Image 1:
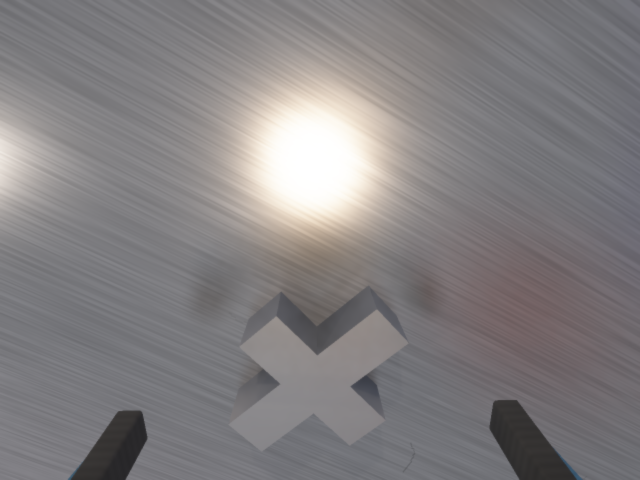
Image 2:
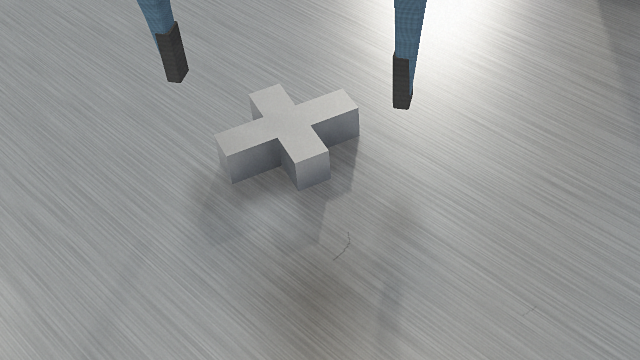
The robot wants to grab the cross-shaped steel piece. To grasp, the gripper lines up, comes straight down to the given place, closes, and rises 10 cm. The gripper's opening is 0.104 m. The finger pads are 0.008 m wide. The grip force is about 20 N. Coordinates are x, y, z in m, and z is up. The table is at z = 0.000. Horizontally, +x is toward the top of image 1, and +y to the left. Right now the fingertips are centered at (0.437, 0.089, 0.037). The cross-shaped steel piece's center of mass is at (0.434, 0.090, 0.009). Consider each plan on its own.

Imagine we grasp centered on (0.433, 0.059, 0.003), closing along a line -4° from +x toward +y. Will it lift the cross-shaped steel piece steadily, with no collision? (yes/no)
no

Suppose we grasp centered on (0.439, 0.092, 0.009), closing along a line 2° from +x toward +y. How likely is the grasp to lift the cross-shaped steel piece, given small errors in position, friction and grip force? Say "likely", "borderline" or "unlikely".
likely

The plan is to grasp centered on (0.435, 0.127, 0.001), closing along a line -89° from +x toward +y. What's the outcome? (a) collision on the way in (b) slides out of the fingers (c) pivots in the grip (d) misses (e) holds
a

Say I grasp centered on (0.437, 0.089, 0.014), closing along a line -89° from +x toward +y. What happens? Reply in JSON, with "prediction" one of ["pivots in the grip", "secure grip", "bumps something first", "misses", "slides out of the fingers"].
{"prediction": "secure grip"}

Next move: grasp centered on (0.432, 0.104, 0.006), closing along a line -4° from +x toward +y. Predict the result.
It's held firmly, and lifts cleanly.

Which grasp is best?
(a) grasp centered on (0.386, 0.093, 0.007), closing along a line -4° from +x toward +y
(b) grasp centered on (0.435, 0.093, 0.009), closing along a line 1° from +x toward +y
(b)

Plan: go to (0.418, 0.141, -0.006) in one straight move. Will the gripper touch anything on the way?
Yes.

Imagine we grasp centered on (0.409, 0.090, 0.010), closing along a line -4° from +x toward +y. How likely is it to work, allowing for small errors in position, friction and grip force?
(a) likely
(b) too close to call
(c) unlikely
a

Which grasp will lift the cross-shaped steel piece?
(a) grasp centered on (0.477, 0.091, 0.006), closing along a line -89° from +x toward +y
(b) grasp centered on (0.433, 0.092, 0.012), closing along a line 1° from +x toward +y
(b)
